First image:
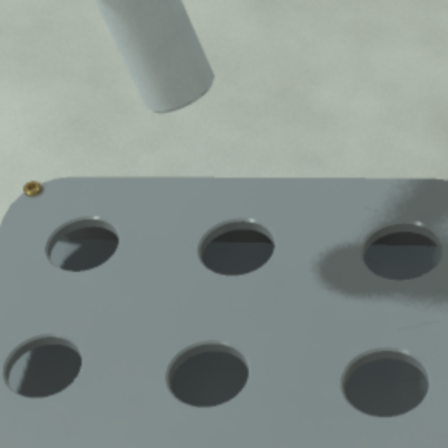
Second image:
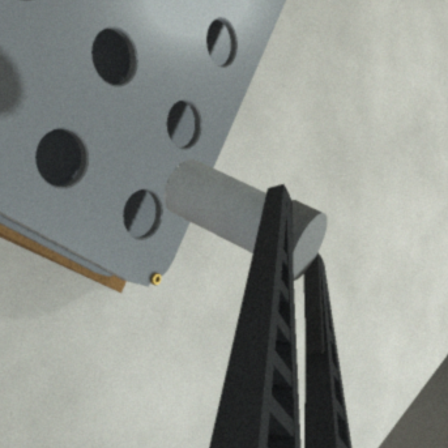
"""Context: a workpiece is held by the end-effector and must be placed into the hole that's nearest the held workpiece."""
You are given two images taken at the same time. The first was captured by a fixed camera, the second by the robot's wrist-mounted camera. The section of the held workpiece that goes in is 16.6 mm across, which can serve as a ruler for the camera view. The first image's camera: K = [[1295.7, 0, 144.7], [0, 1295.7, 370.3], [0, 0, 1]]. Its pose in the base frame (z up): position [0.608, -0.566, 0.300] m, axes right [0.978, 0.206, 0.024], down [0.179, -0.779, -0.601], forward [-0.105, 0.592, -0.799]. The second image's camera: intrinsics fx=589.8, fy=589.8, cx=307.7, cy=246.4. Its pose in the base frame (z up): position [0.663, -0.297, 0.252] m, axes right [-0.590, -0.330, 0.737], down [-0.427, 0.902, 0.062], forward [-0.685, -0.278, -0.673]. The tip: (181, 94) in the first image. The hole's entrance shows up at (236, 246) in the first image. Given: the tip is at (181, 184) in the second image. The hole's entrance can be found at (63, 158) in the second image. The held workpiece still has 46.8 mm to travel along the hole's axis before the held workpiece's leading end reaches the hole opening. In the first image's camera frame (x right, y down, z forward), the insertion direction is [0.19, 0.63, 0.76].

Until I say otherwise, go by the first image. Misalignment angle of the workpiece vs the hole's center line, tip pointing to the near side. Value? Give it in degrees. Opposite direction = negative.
15
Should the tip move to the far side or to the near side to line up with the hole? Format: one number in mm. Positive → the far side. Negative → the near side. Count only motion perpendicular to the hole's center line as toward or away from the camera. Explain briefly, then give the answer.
The first image: tip at (181, 94), hole at (236, 246)
The second image: tip at (181, 184), hole at (63, 158)
Let g be the gap along the axis, d the offset away from the first image's camera, and s the offset to the right in the first image
s ≈ -5.7 mm
In the first image it looks 35.1 mm out along the axis: 0.71 g + 0.71 d + 0.01 s = 35.1
In the second image it looks 3.6 mm across the axis (down is positive): 0.99 d - 0.13 s = 3.6
Solving: g = 46.6 mm, d = 2.9 mm
=> -2.9
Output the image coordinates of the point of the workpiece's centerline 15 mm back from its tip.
(153, 34)
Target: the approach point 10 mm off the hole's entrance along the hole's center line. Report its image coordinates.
(231, 217)
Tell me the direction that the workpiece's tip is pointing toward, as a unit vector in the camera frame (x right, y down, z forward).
[0.41, 0.74, 0.53]
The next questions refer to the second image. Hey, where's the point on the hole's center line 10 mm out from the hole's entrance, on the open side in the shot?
(83, 160)
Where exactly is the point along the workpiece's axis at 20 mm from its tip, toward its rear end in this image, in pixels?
(238, 212)
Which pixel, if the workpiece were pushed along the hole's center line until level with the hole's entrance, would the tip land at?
(76, 170)
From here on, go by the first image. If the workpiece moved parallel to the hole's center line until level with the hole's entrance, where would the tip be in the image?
(212, 243)
